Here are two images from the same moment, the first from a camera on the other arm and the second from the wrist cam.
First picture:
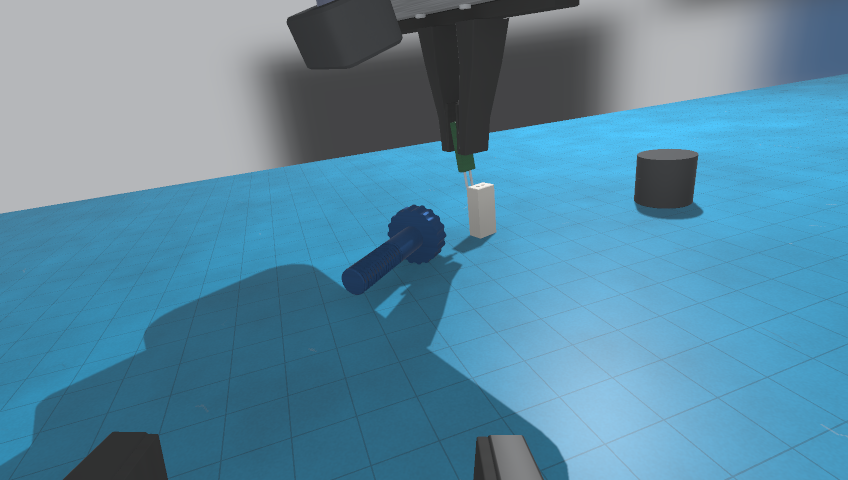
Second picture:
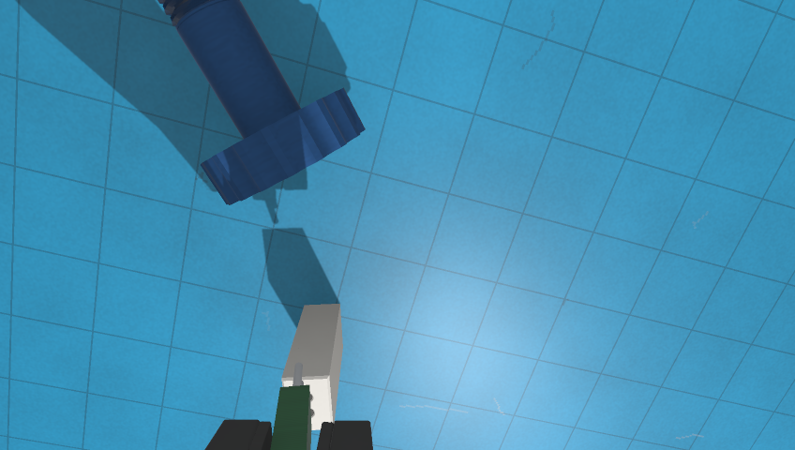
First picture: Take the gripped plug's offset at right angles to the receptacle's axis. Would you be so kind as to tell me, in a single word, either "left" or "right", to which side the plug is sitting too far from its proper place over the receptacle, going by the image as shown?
left
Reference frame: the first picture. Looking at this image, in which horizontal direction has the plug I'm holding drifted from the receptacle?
To the left.
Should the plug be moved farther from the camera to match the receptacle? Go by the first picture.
Yes
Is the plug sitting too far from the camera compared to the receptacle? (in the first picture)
No
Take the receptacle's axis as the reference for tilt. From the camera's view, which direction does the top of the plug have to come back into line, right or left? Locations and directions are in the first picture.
Right
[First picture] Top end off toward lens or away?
away
